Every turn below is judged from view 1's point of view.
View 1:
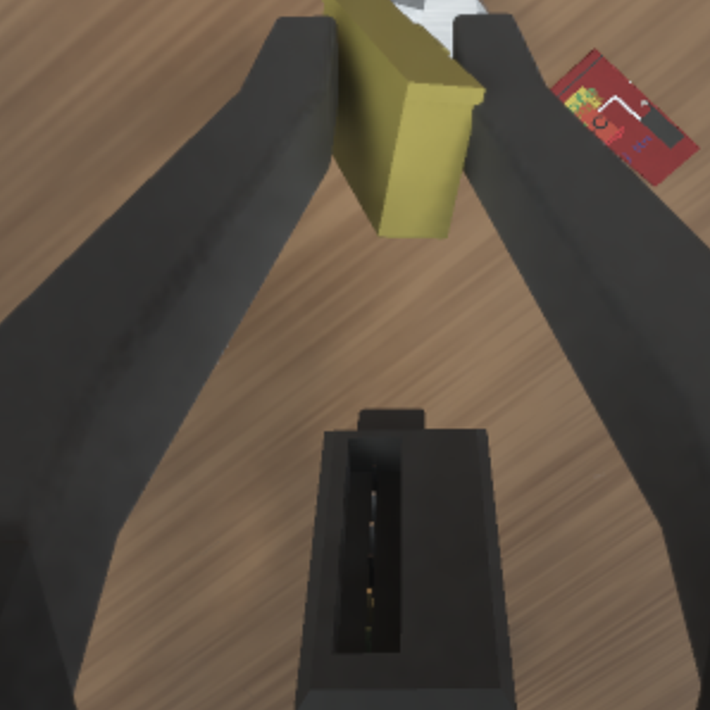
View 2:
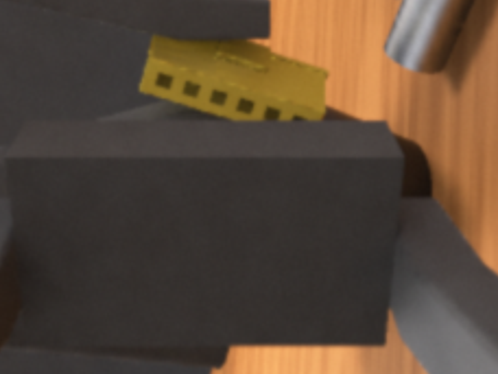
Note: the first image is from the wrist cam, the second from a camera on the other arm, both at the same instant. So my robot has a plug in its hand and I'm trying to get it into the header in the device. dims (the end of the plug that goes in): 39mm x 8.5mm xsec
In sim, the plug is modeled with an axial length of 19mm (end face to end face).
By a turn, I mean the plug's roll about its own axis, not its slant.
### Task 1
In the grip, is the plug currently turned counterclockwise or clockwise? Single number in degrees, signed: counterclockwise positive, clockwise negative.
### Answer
18
